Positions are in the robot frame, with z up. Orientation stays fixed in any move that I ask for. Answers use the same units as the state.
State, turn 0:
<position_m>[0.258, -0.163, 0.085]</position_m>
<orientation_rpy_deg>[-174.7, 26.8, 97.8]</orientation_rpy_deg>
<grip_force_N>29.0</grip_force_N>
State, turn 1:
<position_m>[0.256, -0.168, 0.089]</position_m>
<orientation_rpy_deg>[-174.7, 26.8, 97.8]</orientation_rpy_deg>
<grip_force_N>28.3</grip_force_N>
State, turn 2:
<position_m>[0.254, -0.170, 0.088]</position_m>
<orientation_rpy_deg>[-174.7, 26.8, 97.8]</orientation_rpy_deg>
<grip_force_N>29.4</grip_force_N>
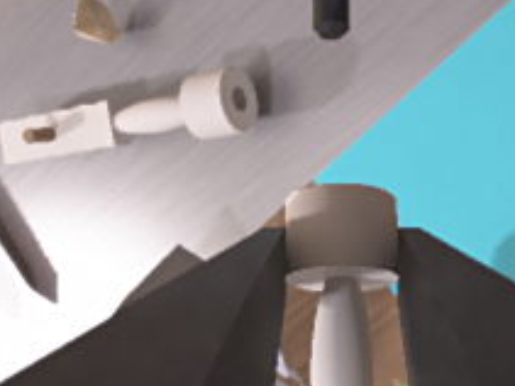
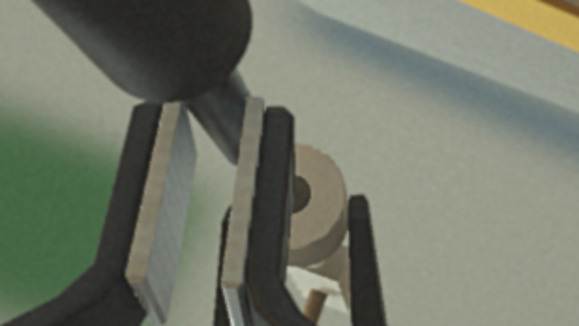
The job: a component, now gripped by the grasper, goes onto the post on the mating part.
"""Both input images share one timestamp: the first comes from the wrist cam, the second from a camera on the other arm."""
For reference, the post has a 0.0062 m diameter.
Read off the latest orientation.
[-174.7, 26.8, 97.8]
